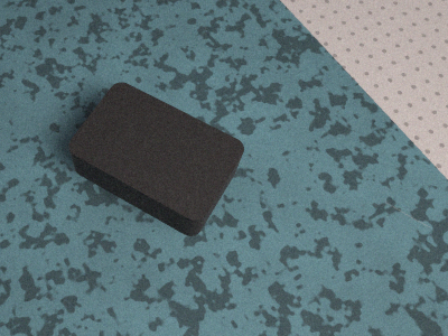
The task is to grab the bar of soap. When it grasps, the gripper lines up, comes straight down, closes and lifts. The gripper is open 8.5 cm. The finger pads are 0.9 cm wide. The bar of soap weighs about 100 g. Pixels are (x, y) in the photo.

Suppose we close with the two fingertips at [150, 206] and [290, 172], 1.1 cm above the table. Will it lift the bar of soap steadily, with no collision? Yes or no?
No
